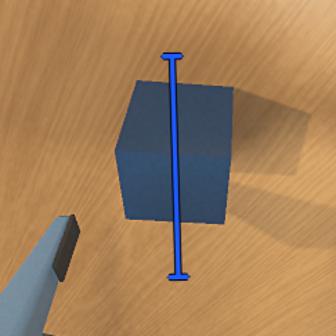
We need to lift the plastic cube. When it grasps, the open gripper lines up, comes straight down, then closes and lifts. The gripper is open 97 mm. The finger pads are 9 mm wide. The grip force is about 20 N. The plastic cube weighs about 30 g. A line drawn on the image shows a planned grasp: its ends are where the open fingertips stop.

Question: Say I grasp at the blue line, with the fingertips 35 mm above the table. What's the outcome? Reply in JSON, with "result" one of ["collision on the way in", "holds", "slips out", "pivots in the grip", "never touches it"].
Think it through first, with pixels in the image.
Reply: Open fingertips: [178, 277] and [172, 56]
Way in: clear.
Between the pads: nothing. They close 3 mm short of it.
Answer: {"result": "never touches it"}
